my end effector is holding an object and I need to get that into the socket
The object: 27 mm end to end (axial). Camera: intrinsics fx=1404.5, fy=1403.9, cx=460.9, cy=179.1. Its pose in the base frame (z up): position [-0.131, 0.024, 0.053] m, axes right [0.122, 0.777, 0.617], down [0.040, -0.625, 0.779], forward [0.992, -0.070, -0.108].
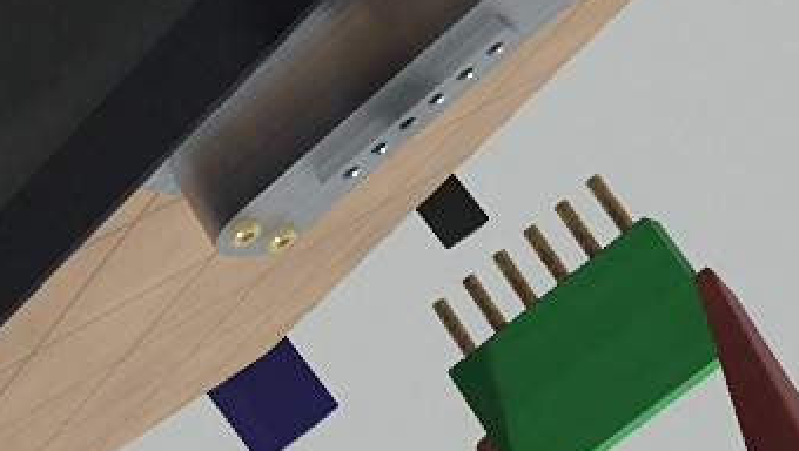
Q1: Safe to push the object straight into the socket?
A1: Yes. It's lined up and straight, so guide it straight in.

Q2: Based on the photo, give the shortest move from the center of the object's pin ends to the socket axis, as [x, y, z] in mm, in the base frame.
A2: [-0.1, 0.0, 0.0]

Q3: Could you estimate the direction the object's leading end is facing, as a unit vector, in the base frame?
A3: [0.23, 0.05, -0.97]

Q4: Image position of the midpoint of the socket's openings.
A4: [422, 112]

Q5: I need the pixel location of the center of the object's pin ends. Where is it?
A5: [513, 241]

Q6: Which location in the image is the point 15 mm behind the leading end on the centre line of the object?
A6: [581, 339]

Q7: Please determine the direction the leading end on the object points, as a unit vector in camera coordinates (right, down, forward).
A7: [-0.54, -0.78, 0.33]

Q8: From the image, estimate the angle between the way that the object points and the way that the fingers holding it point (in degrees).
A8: 54°

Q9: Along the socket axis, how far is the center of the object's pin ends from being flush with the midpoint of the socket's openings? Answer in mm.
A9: 21.4 mm

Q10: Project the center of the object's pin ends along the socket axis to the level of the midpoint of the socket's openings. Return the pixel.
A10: [422, 112]
